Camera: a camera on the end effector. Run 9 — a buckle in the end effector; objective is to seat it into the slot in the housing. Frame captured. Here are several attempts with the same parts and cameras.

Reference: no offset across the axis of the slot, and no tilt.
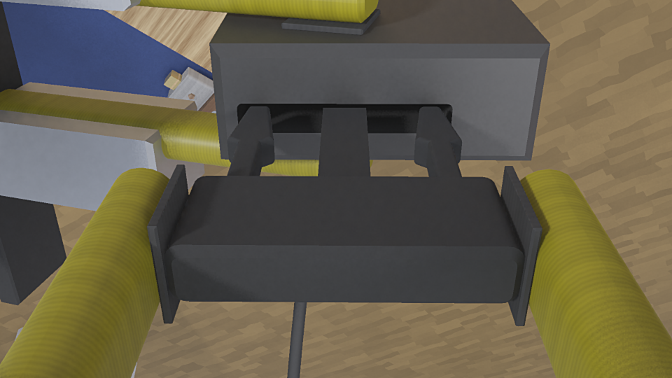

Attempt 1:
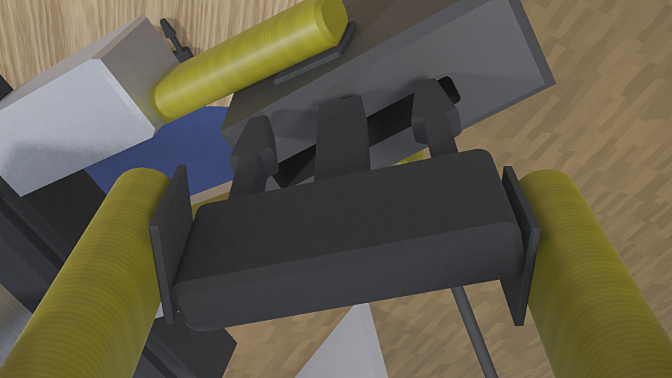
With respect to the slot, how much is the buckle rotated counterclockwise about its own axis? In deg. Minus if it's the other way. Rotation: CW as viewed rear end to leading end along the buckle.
-16
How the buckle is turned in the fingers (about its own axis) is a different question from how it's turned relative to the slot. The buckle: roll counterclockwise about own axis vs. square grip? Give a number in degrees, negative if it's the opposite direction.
13
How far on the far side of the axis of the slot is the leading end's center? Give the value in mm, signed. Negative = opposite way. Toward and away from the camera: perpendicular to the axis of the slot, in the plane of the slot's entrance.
-6.0
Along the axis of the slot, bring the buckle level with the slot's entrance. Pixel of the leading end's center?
[343, 104]

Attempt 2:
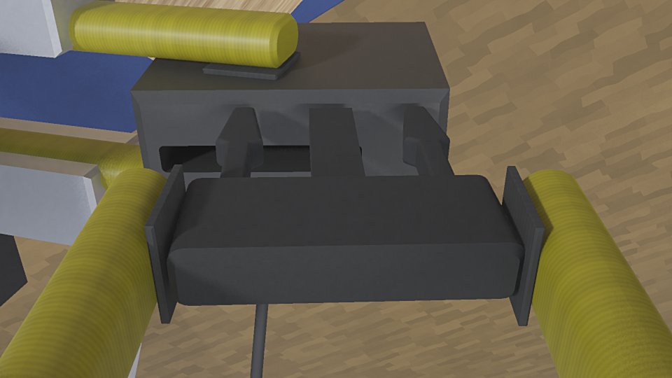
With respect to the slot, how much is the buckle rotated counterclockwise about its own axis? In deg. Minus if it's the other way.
-2
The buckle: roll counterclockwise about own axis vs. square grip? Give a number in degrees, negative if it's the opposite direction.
-1
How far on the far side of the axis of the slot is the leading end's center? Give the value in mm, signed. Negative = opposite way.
-10.7
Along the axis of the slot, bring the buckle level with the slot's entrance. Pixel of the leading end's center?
[330, 113]

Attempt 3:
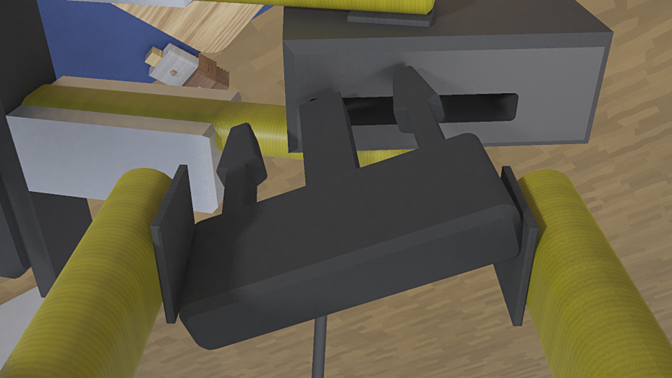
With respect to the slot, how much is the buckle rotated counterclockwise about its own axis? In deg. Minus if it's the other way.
18
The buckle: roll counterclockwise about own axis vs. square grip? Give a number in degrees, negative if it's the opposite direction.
19
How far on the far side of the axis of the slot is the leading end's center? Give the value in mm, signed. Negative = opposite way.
-5.1
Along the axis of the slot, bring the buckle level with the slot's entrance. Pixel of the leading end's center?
[323, 102]

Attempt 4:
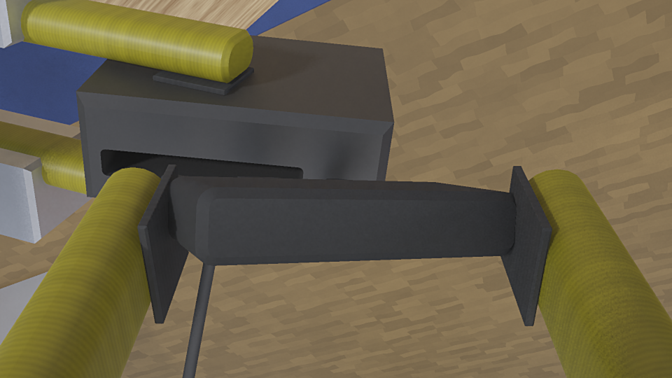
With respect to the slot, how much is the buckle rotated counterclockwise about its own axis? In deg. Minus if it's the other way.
-3
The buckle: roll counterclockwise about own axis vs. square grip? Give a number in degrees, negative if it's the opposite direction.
-3
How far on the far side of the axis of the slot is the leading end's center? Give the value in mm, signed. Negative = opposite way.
-3.8
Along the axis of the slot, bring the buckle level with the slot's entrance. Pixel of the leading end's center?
[261, 170]

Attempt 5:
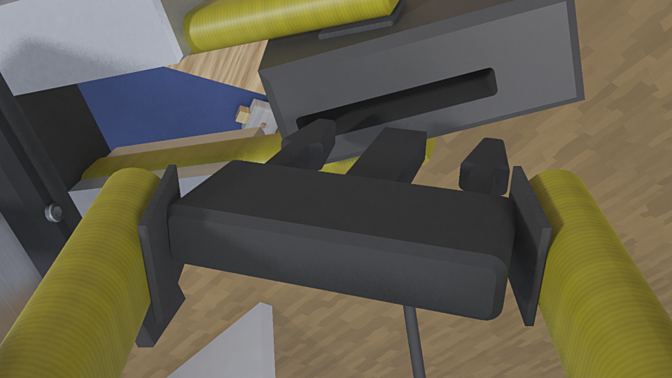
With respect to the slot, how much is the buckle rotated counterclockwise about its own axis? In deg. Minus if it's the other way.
-16
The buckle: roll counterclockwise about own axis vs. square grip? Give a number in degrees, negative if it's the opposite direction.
-1
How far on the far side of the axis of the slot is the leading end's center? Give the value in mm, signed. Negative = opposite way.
2.7
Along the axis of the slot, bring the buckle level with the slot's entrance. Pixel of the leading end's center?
[401, 119]
